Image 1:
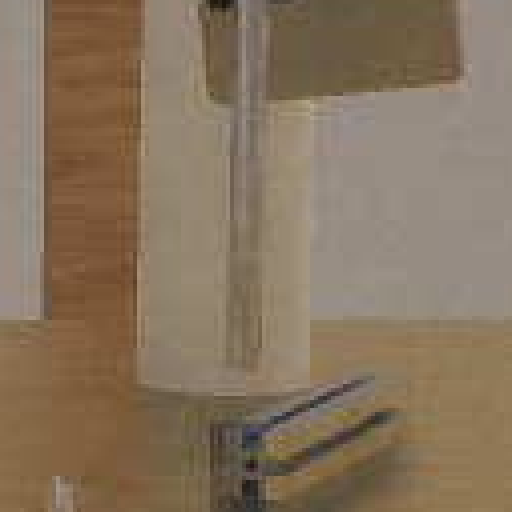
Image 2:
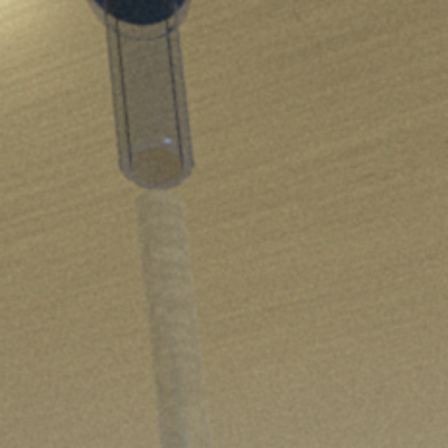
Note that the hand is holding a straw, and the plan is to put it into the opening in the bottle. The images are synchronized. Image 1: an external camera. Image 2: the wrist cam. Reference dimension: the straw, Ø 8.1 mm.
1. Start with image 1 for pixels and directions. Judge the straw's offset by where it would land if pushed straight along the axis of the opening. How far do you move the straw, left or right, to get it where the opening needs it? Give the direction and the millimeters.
1.1 mm left
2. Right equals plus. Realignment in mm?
-1.1 mm
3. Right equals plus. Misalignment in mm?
1.1 mm
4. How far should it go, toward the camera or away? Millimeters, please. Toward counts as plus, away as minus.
+6.6 mm
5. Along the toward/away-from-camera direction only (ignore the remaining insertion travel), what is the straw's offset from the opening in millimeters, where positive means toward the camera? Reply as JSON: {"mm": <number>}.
{"mm": -6.6}
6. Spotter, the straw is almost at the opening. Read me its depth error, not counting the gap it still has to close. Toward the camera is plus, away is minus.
-6.6 mm
